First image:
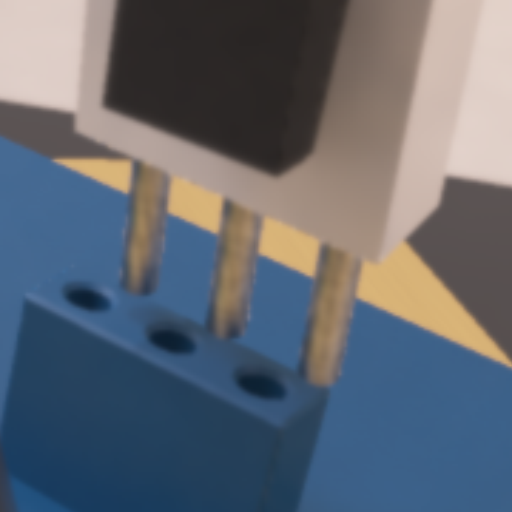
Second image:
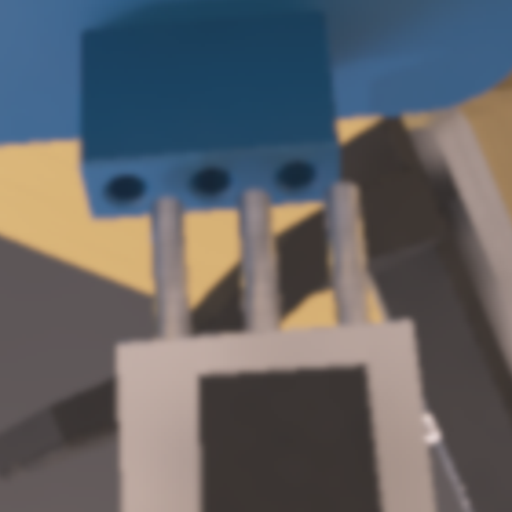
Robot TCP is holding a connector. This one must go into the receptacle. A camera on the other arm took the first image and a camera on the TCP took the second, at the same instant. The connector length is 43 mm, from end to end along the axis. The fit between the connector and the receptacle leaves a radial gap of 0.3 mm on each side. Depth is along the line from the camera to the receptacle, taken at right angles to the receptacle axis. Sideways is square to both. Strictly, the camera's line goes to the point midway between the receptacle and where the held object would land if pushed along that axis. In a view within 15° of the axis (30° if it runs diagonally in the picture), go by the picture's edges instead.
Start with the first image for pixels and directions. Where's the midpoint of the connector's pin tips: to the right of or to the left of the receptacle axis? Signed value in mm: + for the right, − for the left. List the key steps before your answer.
Tip at [225, 326], receptacle at [173, 337]
Gap along the axis ≈ 2.7 mm
Pushed straight in, it lands at [218, 354]
Its miss has a component of 47.7 px to the right
Scale that way ≈ 12.98 px/mm
Offset = 47.7 / 12.98 = 3.7 mm
So: 3.7
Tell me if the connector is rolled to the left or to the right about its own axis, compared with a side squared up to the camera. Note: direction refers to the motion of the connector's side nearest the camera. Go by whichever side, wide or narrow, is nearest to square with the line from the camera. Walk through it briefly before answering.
Across its tip, its midline runs from [123, 276] to [336, 380]
Square to the camera, that would run from [105, 304] to [350, 348]
So it's rolled about 25° to the left
So: Left
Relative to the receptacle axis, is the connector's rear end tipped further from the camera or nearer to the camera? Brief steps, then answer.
If it were straight, the connector would be seen about 60° from end-on
It's seen about 50° from end-on
Its rear end leans 60 - 50 = 10° nearer to the camera, so its tip points further from the camera
So: Nearer
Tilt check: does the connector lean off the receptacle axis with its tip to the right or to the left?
Right
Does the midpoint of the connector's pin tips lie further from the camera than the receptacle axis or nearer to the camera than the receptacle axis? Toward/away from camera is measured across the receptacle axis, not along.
Nearer
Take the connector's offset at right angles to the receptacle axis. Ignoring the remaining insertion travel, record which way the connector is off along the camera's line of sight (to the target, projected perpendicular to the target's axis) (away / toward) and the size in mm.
Toward, 0.8 mm
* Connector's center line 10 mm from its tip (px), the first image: [240, 227]
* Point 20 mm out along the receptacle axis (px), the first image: [224, 119]
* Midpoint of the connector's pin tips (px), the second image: [253, 199]
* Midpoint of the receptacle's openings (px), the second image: [212, 185]
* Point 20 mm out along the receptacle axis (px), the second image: [221, 359]
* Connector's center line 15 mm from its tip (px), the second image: [265, 346]
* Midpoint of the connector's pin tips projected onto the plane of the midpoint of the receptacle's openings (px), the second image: [251, 177]
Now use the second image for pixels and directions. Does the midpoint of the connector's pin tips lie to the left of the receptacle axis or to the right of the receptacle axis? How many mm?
Right, 3.7 mm
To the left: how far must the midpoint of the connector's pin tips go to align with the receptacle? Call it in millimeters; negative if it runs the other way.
3.7
